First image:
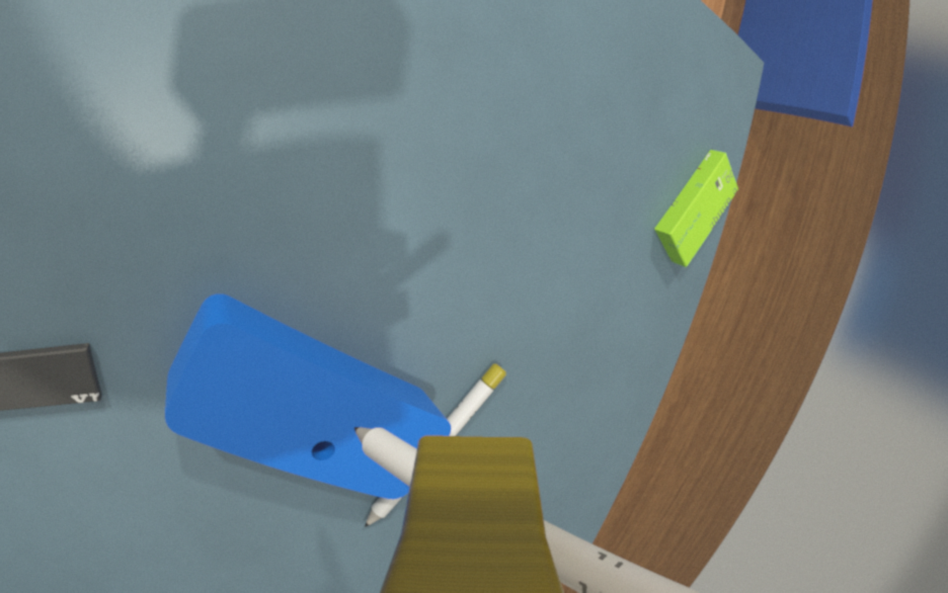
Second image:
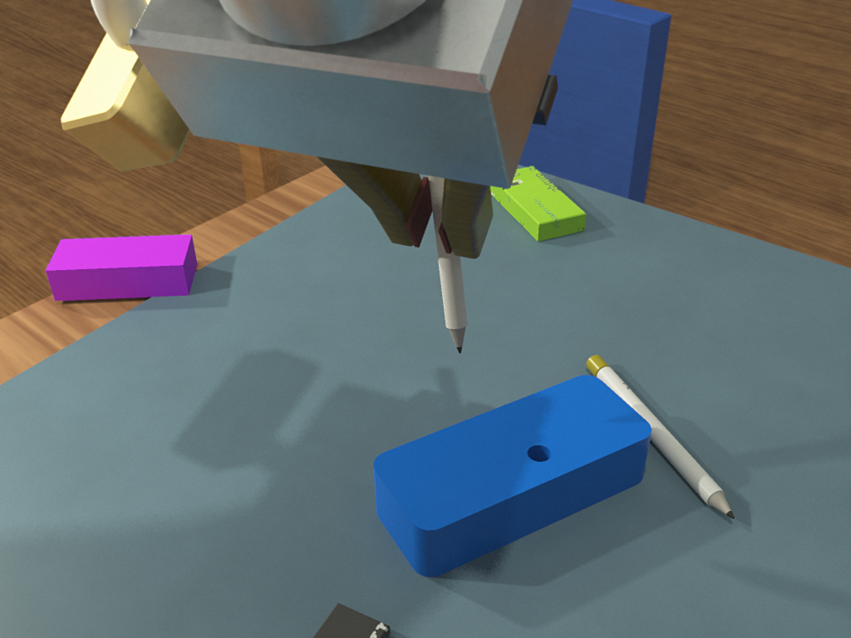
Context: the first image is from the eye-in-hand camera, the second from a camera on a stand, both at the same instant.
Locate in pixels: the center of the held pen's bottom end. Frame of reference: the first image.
(355, 428)
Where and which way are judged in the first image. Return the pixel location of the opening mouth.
(323, 450)
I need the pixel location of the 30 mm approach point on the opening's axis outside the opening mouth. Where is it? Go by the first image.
(350, 510)
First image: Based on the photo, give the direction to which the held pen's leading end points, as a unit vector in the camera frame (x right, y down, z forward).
[-0.67, -0.12, 0.73]
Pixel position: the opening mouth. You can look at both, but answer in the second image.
(539, 453)
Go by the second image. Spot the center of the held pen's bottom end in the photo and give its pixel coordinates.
(460, 353)
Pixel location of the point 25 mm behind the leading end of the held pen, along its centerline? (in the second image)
(452, 286)
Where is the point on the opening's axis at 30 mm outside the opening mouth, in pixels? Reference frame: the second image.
(544, 389)
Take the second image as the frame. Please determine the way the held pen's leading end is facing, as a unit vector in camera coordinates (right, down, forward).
[0.12, 0.93, 0.34]
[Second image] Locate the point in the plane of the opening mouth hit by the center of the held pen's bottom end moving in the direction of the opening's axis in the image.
(459, 422)
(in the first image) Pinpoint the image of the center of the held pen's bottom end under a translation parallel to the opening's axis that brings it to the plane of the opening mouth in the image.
(323, 367)
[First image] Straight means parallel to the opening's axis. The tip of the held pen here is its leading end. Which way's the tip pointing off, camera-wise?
Away from the camera.
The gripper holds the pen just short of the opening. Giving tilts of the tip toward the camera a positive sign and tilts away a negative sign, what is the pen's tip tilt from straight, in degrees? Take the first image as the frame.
-9°
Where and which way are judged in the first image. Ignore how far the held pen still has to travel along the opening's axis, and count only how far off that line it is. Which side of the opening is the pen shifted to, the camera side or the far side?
The camera side, 30.8 mm.
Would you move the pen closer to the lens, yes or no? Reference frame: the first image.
No
